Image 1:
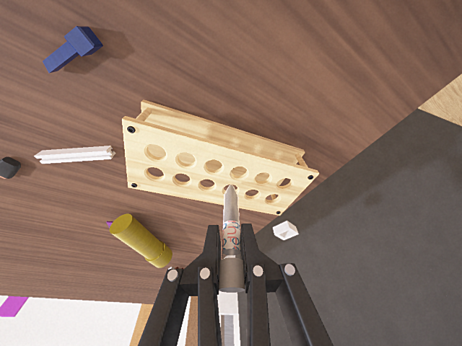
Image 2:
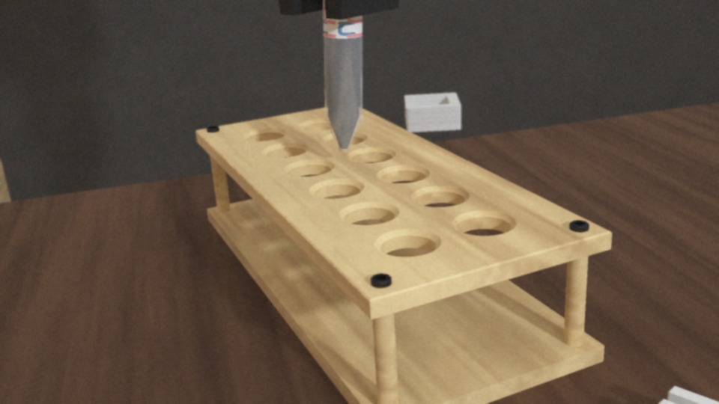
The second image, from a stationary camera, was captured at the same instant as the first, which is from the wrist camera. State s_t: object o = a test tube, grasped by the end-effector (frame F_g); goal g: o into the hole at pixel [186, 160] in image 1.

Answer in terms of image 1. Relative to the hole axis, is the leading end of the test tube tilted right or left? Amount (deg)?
Right, 1°
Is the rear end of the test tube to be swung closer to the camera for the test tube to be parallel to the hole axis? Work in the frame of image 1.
Yes
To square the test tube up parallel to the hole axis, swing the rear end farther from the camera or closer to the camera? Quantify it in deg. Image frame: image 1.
Closer, 3°
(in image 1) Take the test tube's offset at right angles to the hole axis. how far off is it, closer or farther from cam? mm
farther, 18.1 mm
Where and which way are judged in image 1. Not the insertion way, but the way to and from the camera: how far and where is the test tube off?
18.1 mm too far from the camera
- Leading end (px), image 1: (231, 185)
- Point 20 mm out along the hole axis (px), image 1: (181, 178)
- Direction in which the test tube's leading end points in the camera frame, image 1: [0.00, -0.70, 0.71]
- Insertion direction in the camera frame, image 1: [-0.04, -0.66, 0.75]
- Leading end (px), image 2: (343, 150)
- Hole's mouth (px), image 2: (369, 213)
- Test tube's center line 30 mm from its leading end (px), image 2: (343, 55)
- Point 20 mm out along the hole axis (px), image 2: (364, 142)
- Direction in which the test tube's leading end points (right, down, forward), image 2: [0.00, 0.93, 0.36]
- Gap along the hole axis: 4.8 mm
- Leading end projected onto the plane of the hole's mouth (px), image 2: (344, 164)
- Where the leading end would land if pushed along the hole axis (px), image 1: (230, 181)
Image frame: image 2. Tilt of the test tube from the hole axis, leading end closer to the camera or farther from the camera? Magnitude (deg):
0°
